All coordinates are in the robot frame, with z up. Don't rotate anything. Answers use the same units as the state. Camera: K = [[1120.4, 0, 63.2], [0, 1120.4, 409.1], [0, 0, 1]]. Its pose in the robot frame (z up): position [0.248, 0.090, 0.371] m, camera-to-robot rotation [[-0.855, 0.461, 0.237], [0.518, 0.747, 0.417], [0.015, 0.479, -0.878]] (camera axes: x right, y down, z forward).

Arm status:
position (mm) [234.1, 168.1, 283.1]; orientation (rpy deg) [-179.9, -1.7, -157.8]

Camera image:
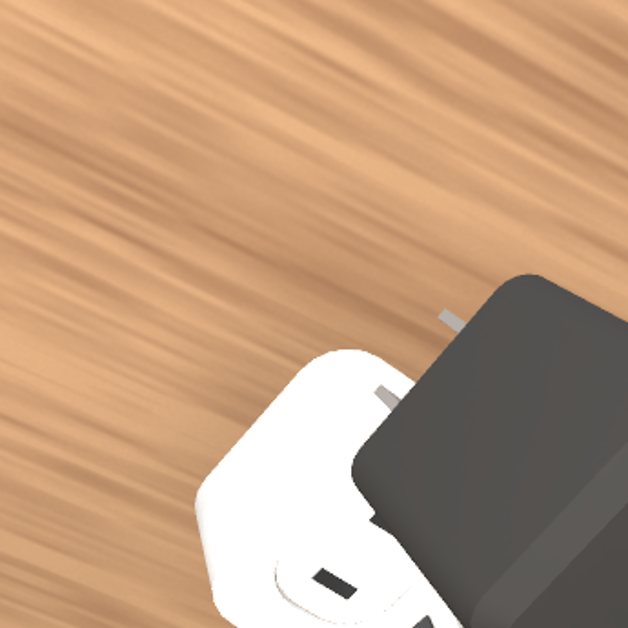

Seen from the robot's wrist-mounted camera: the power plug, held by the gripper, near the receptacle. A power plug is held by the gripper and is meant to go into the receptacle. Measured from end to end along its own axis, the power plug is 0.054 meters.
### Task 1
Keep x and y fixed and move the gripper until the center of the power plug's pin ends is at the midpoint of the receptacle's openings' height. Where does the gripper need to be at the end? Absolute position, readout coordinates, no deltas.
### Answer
[234.1, 168.1, 280.5]
